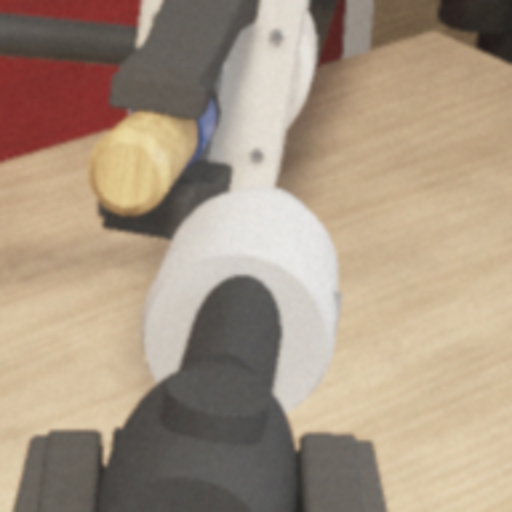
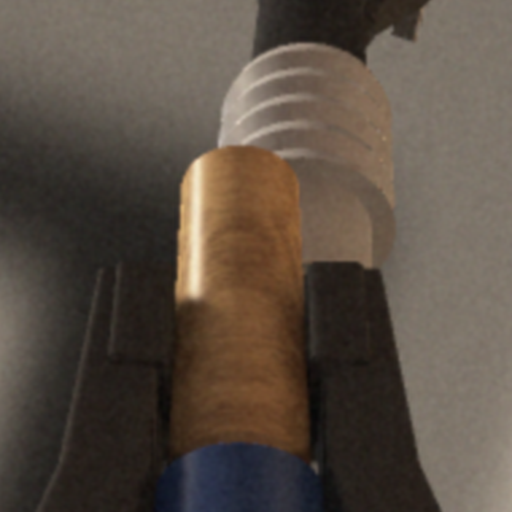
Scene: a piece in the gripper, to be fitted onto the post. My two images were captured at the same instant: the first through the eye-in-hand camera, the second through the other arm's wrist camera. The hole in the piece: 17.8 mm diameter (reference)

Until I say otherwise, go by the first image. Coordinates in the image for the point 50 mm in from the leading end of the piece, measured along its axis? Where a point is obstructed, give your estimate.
[236, 333]
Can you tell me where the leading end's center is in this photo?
[258, 245]
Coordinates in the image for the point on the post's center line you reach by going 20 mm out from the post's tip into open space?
[108, 194]
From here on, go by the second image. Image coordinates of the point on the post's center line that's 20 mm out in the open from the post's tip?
[240, 97]
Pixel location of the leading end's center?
[298, 315]
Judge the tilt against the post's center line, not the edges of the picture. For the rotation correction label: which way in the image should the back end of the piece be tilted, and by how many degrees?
Left, 3°
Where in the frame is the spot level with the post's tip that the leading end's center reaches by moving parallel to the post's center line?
[298, 318]
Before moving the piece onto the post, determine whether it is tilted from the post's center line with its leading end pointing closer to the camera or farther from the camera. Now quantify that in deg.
closer, 1 degree
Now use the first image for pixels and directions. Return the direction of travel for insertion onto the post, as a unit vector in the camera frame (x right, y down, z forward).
[0.16, -0.44, 0.88]
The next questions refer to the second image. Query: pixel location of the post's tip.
[240, 182]
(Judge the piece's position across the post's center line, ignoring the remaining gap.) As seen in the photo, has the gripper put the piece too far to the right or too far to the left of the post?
It has put it too far to the right.
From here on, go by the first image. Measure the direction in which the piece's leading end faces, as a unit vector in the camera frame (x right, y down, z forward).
[0.15, -0.49, 0.86]
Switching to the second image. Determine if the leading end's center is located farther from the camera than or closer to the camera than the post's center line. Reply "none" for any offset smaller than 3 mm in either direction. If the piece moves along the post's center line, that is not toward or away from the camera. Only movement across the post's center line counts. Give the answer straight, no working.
farther
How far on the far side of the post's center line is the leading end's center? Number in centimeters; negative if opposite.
2.82
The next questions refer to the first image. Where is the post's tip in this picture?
[126, 174]
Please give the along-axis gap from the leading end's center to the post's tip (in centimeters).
0.08 cm
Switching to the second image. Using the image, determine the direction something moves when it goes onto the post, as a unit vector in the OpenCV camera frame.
[-0.01, 0.73, -0.68]
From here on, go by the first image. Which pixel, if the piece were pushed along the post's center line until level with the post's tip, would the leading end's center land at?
[258, 244]
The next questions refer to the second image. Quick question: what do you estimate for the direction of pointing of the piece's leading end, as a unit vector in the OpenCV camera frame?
[-0.06, 0.72, -0.69]
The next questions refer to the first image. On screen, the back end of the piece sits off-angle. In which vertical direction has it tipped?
Down
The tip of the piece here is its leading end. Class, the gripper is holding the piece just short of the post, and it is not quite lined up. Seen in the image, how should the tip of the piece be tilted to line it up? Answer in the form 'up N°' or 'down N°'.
down 3°
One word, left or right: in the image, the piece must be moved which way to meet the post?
left
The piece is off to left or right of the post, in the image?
Right
